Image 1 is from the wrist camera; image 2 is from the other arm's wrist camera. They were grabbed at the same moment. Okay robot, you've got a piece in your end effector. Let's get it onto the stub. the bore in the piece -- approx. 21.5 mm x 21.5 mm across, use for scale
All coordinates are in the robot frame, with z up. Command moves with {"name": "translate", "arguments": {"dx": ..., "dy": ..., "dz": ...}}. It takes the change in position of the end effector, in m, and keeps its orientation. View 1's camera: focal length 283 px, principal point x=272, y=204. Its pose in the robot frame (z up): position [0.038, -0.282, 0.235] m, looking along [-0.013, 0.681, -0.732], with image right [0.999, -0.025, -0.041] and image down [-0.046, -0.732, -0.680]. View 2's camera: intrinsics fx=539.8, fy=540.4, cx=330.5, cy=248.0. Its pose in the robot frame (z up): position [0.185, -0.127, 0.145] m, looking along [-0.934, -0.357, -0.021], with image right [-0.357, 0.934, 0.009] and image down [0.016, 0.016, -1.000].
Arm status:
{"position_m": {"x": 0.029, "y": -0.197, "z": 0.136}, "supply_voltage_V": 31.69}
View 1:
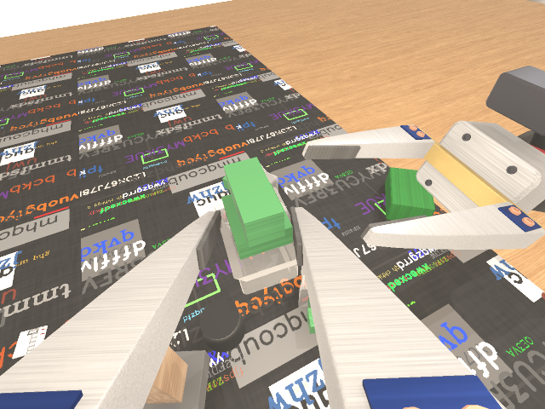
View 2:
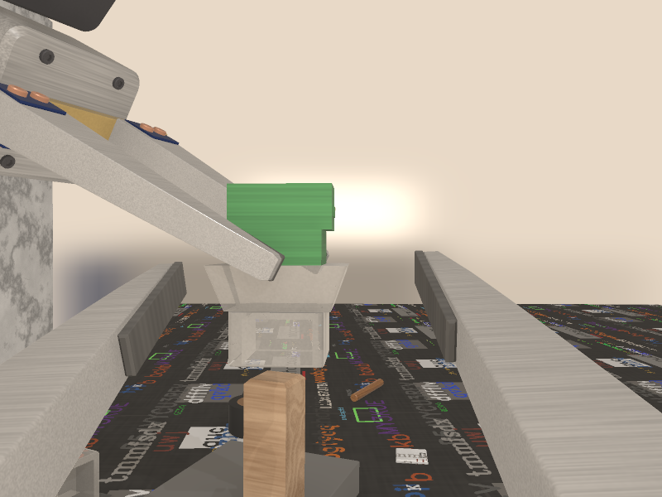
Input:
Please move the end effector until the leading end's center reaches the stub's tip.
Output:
{"name": "translate", "arguments": {"dx": -0.068, "dy": -0.036, "dz": -0.026}}
